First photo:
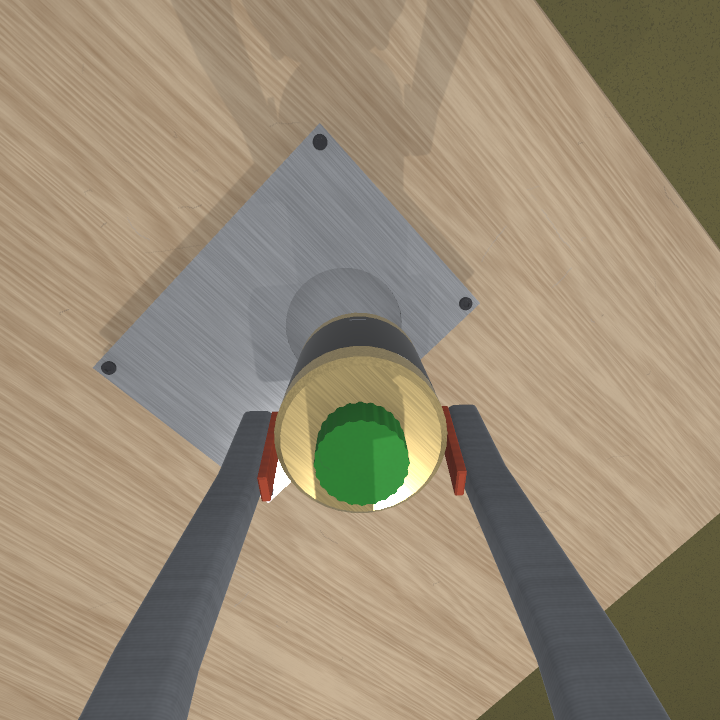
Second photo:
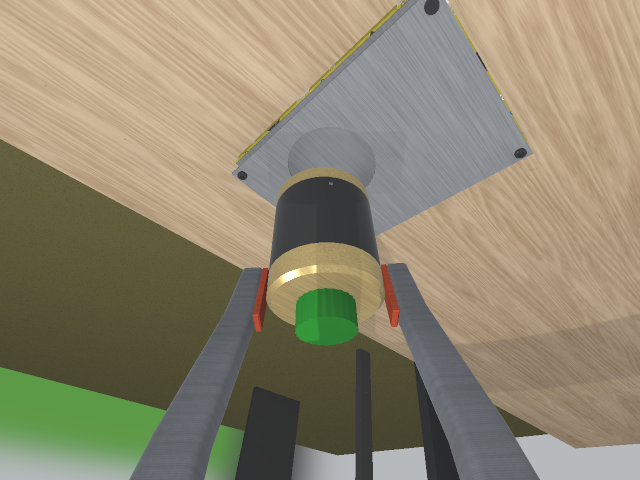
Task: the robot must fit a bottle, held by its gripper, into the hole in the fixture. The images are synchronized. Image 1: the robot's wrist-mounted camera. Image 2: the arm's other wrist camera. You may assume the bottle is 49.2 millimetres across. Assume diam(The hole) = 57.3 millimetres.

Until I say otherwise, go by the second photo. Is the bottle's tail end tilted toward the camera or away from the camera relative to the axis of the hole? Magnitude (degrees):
0°
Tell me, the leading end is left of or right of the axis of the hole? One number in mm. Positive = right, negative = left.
-3.0
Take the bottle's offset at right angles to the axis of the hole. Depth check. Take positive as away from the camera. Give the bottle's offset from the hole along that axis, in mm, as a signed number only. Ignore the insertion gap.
-8.3
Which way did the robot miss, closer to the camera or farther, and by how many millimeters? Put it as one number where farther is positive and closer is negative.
-8.3 mm
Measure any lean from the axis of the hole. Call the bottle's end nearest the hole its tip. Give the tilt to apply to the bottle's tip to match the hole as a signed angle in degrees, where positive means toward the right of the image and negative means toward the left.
+5°
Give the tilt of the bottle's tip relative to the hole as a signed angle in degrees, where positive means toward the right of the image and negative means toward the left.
-5°
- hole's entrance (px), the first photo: [344, 326]
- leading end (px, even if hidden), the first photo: [358, 370]
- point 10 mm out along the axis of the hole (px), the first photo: [346, 331]
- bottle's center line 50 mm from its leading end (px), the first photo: [360, 423]
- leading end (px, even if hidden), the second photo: [322, 202]
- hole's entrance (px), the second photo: [331, 166]
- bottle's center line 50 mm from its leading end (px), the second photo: [325, 278]
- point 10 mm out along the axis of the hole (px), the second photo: [330, 176]
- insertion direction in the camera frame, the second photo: [0.07, -0.73, 0.68]
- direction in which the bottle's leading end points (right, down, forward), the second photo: [-0.02, -0.73, 0.68]
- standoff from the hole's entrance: 44.0 mm
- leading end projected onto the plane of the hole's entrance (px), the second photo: [327, 155]
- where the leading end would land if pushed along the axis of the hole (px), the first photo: [349, 343]
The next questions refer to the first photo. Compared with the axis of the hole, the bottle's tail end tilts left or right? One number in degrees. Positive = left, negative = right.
5
